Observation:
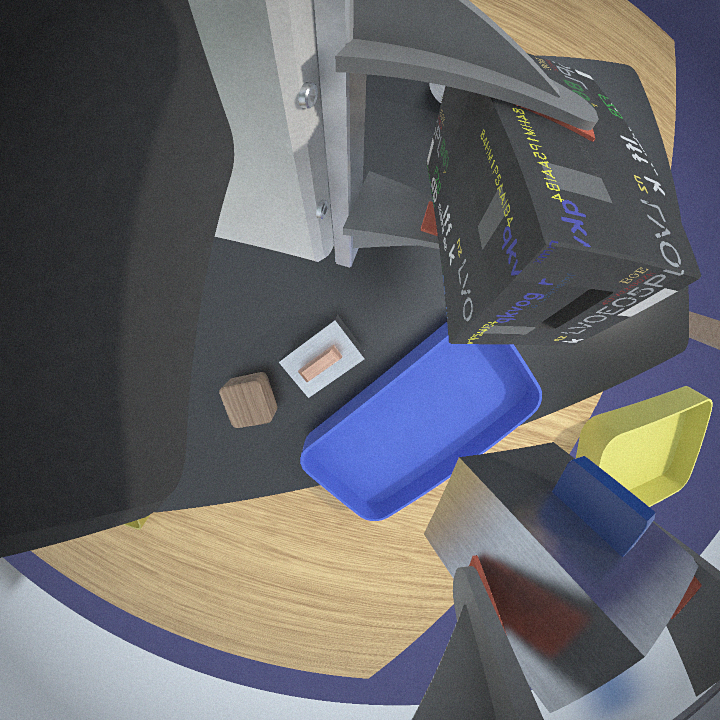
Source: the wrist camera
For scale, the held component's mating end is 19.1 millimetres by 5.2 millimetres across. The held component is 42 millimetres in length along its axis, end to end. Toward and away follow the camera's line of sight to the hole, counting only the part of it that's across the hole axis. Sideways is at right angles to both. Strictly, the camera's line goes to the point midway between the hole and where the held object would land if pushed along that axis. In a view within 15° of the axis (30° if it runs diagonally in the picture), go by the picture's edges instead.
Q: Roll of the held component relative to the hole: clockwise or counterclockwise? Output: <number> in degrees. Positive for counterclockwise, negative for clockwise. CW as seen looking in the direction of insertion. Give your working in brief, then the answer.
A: Across its tip, its midline runs from [578, 457] to [651, 516]
Matched to the hole, that would run from [589, 456] to [642, 520]
So it's rolled about 23° clockwise
Answer: -23
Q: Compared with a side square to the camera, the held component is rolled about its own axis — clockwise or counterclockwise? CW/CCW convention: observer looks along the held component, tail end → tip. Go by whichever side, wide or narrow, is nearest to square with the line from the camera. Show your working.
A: Across its tip, its midline runs from [578, 457] to [651, 516]
Square to the camera, that would run from [574, 459] to [654, 512]
So it's rolled about 13° counterclockwise
Answer: counterclockwise
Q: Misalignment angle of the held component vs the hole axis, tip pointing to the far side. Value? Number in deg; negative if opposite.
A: -18
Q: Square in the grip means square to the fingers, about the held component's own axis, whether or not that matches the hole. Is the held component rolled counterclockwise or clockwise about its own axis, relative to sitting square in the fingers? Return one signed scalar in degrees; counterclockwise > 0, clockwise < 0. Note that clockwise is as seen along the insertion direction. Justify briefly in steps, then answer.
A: Across its tip, its midline runs from [578, 457] to [651, 516]
Square in the fingers, that would run from [588, 456] to [644, 520]
So it's rolled about 20° clockwise
Answer: -20
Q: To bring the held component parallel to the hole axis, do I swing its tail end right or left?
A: right
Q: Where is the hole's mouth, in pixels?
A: [570, 311]
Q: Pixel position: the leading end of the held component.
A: [614, 485]
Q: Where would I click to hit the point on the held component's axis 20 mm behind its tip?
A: [558, 564]
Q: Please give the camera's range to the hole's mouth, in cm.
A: 6.6 cm
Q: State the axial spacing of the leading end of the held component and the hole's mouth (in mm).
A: 31.5 mm
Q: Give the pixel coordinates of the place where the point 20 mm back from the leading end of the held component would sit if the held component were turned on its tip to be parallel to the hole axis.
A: [603, 592]
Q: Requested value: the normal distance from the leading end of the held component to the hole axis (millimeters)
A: 5.2 mm
